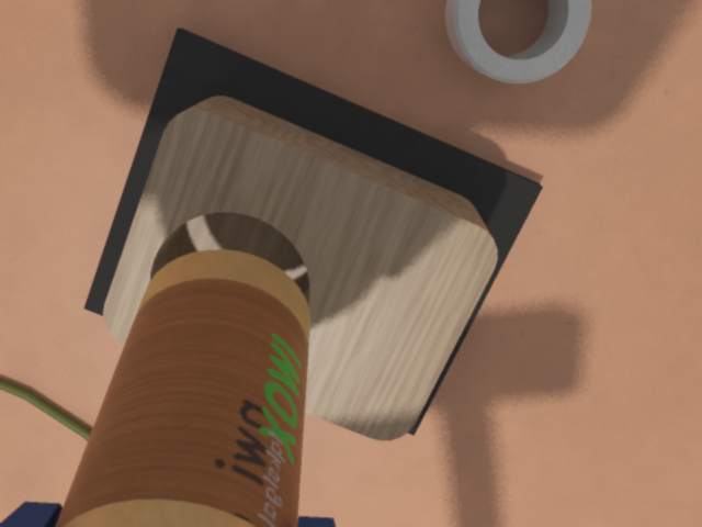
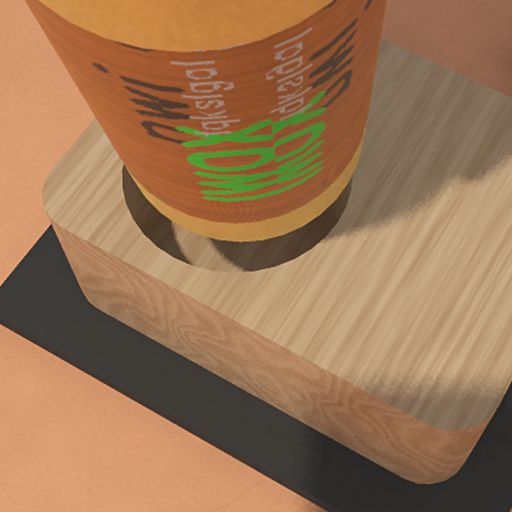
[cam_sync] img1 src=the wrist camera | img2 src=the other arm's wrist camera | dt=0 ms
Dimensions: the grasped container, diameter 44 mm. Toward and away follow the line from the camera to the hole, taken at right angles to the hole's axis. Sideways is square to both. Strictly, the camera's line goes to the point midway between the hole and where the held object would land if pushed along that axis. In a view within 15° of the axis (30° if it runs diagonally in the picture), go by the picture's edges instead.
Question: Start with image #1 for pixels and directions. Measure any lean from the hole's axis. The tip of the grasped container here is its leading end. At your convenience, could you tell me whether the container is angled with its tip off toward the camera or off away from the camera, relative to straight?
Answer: Toward
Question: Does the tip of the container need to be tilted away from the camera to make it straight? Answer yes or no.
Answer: yes
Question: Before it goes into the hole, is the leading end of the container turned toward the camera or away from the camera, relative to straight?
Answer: toward
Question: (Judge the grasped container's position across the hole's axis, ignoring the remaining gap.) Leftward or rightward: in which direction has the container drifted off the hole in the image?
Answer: Rightward
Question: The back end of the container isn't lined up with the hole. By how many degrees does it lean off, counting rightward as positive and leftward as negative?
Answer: +8°
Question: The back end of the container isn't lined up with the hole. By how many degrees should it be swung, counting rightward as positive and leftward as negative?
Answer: -8°
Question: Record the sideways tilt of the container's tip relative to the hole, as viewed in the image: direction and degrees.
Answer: Left, 8°
